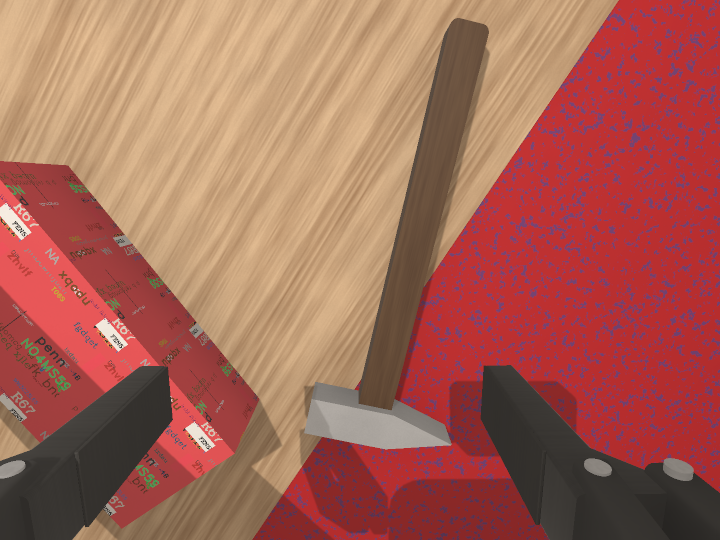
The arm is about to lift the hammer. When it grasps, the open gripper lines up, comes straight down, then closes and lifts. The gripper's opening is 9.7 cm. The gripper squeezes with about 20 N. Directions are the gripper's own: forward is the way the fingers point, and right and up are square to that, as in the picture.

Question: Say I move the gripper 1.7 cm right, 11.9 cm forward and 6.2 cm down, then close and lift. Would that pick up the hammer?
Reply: Yes.

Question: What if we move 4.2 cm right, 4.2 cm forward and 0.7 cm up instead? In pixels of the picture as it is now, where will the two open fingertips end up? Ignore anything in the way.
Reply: (316, 328) and (556, 327)

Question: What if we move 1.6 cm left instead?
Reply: (118, 393) and (430, 392)

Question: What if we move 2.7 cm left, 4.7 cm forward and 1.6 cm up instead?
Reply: (150, 302) and (386, 301)

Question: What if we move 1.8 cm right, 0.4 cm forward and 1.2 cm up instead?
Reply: (231, 352) and (537, 351)

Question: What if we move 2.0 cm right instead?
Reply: (236, 393) and (546, 392)

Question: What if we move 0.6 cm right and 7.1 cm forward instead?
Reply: (247, 322) and (453, 321)

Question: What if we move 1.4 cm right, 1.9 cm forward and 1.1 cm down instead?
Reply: (235, 398) and (505, 397)

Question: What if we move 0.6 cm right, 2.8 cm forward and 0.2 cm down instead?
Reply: (218, 363) and (476, 363)
